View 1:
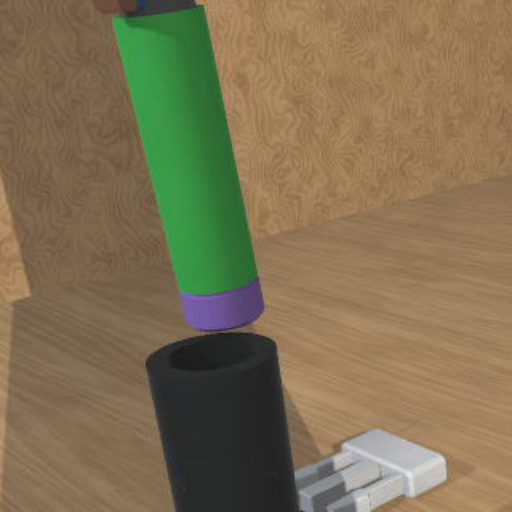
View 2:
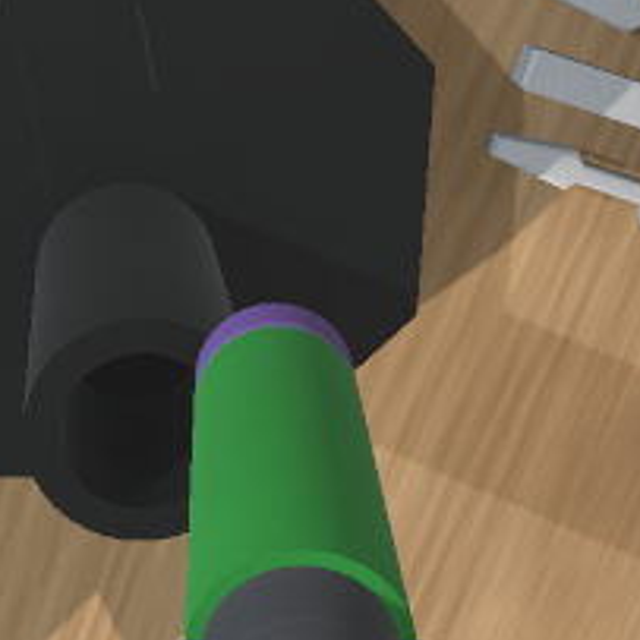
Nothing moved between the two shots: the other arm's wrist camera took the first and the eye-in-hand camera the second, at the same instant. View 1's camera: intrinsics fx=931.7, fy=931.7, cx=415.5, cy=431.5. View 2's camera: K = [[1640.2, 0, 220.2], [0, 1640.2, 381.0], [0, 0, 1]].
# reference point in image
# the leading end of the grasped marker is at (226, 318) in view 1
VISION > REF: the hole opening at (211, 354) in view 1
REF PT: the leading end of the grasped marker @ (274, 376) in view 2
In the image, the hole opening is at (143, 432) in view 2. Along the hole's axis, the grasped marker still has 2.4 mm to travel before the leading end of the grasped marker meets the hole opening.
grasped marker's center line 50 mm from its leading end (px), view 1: (171, 71)
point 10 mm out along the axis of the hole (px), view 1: (203, 306)
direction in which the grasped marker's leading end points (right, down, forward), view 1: [0.11, 0.87, 0.49]
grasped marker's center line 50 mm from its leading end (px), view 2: (294, 590)
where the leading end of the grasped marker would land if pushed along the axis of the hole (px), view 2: (271, 368)
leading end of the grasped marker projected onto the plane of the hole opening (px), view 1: (228, 328)
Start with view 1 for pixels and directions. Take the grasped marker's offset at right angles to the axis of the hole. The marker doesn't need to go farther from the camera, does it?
No, it doesn't.
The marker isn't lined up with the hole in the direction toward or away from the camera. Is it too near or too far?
Too far
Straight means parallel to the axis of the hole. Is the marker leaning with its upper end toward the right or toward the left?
Its upper end is leaning toward the left.
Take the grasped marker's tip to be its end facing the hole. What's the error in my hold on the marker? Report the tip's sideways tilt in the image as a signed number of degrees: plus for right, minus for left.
3°
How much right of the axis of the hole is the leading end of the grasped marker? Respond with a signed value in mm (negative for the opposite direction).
+4.2
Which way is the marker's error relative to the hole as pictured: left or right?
Right
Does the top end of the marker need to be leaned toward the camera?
No
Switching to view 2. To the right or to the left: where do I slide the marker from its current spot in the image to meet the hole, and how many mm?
To the left, 15.0 mm
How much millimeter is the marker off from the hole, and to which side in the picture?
15.0 mm to the right
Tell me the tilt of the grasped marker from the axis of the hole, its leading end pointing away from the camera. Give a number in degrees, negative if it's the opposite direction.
+1
